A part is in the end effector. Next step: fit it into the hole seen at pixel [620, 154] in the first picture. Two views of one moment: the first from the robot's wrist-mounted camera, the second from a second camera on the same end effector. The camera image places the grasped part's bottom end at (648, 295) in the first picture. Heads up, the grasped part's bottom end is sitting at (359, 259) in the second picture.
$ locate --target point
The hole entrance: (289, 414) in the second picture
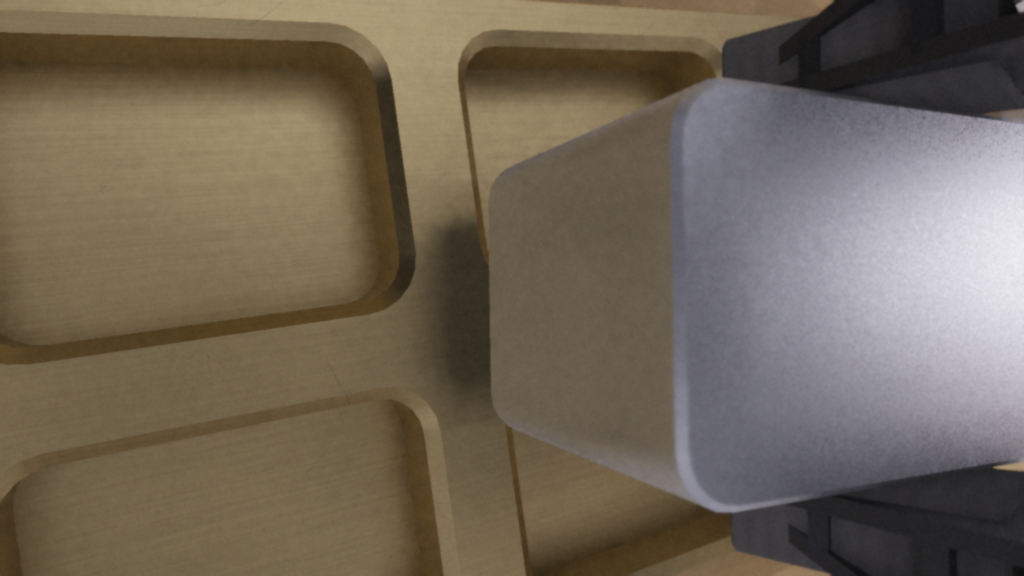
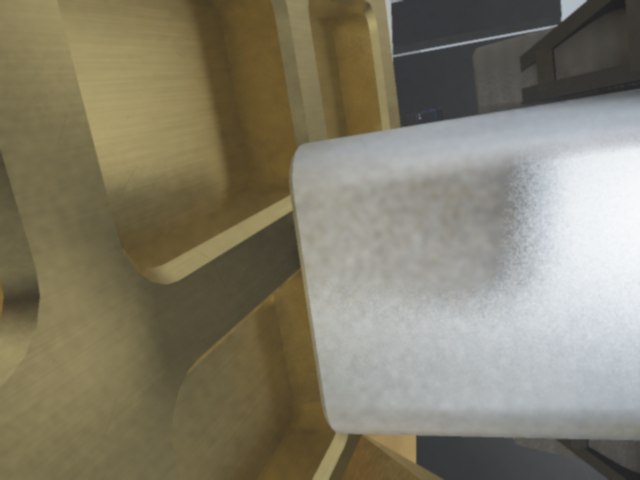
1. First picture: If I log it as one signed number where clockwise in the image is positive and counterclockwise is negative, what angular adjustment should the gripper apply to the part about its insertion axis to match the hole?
-7°
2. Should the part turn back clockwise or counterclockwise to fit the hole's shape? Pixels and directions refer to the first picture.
counterclockwise
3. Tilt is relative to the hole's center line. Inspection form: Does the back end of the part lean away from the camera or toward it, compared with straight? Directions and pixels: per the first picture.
The back end leans 3° toward the camera.
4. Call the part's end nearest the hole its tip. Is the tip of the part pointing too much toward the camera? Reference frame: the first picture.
No
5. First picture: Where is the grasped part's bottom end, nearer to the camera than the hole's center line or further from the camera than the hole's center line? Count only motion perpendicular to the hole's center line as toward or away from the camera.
Nearer
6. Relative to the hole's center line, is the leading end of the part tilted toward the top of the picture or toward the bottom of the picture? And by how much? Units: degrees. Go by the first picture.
1 degree up
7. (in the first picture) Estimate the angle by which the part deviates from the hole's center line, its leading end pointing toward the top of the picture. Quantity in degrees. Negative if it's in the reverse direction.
+1
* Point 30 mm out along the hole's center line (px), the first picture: (747, 106)
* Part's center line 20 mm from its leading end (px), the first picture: (740, 294)
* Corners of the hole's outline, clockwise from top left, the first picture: (463, 40), (721, 48), (747, 248), (497, 282)
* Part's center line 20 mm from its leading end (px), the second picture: (485, 248)
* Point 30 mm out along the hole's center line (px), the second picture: (469, 426)
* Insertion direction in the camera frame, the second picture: [-0.93, 0.06, 0.37]
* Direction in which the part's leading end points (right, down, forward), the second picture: [-0.94, 0.09, 0.33]
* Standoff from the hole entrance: 13.7 mm
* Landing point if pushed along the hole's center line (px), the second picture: (284, 263)
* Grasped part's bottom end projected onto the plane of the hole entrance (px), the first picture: (599, 298)
